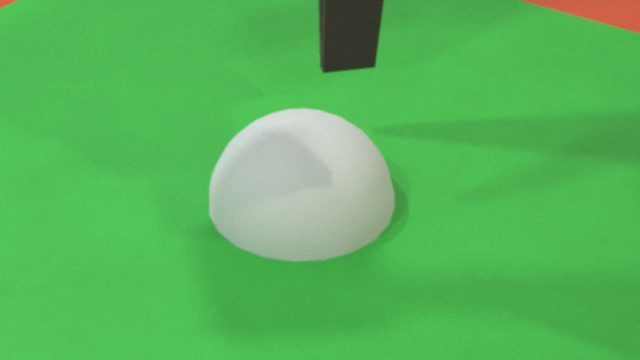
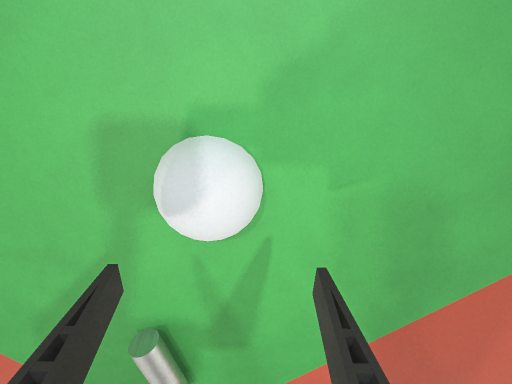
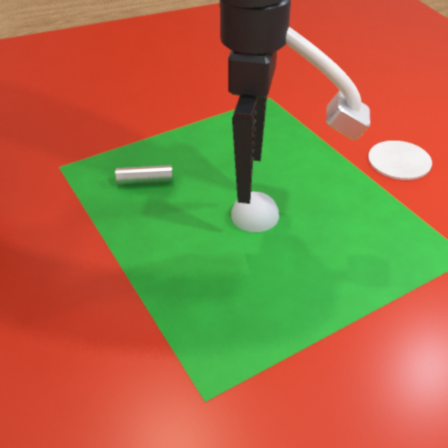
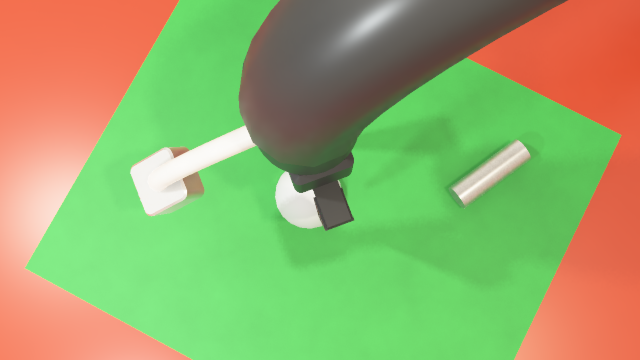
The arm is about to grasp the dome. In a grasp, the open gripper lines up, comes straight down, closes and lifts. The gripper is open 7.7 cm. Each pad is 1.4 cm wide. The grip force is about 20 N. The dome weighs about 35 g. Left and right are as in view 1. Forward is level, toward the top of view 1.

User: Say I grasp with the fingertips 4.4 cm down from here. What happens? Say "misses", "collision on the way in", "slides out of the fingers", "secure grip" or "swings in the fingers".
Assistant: slides out of the fingers
